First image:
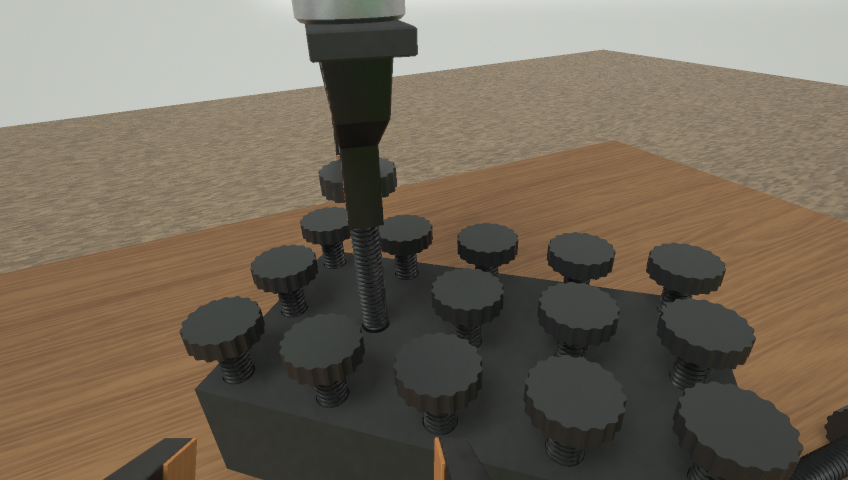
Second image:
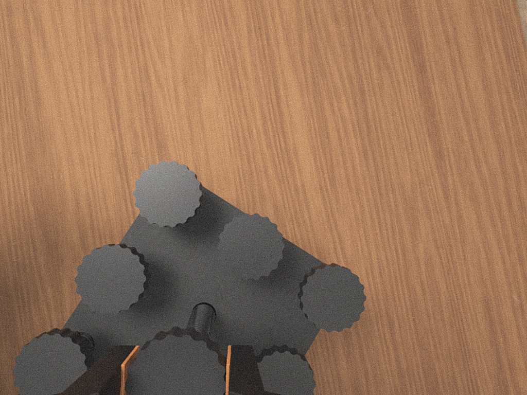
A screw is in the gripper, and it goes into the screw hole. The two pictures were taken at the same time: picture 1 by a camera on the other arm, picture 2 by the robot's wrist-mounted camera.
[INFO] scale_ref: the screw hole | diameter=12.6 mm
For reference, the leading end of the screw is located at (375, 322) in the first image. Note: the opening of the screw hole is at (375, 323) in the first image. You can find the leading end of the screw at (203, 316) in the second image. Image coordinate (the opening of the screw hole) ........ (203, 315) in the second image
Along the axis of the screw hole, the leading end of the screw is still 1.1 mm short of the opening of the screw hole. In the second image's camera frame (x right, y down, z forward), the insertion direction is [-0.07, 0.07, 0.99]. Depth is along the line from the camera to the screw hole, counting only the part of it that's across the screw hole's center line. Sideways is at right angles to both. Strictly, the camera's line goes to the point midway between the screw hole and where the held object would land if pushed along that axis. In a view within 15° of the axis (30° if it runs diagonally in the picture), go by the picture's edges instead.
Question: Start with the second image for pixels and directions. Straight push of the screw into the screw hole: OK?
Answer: Yes. It's lined up and straight, so push it straight in.
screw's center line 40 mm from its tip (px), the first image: (366, 246)
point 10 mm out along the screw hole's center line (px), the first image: (373, 306)
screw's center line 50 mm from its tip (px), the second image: (188, 354)
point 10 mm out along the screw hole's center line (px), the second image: (201, 321)
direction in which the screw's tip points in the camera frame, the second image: [-0.07, 0.07, 0.99]
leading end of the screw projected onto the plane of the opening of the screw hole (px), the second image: (203, 315)
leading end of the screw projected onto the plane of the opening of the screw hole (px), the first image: (376, 324)
